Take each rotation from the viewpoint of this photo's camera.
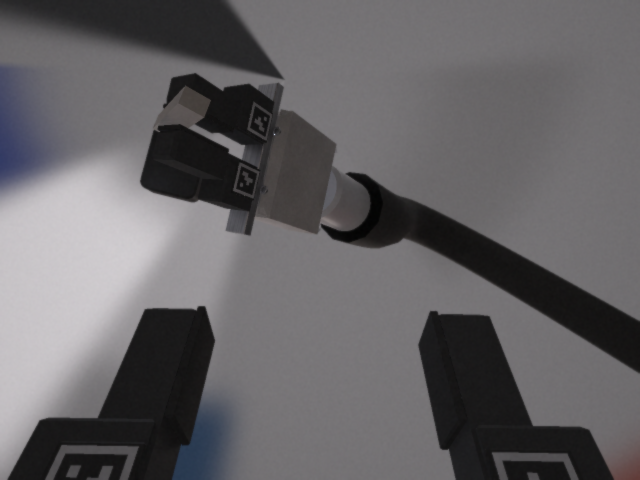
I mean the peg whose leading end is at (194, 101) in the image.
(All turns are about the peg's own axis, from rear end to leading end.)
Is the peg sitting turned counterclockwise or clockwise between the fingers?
Clockwise

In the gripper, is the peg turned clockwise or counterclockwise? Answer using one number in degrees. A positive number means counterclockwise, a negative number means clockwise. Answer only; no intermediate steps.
-7
